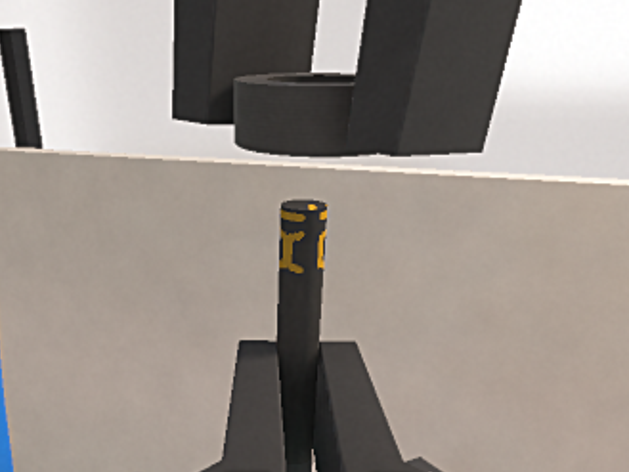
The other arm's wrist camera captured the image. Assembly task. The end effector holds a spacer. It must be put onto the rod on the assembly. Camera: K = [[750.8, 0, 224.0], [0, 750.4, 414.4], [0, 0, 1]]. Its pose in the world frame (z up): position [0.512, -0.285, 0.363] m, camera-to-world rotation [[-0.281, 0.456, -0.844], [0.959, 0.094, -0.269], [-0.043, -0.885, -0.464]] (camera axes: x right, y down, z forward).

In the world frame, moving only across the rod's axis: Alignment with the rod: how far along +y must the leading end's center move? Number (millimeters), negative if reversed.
-5

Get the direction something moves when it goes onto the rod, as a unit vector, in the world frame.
[0.00, -0.04, -1.00]

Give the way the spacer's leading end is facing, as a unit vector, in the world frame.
[0.00, -0.04, -1.00]

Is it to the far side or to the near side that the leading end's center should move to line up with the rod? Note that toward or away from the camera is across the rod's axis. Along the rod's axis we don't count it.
Far side
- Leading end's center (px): (317, 143)
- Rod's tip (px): (304, 204)
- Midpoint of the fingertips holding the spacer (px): (322, 135)
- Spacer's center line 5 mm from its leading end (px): (319, 105)
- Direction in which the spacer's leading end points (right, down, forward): [0.00, 0.88, 0.47]
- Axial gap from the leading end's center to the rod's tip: 13 mm
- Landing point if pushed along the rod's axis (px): (312, 236)
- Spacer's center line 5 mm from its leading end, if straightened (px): (319, 105)
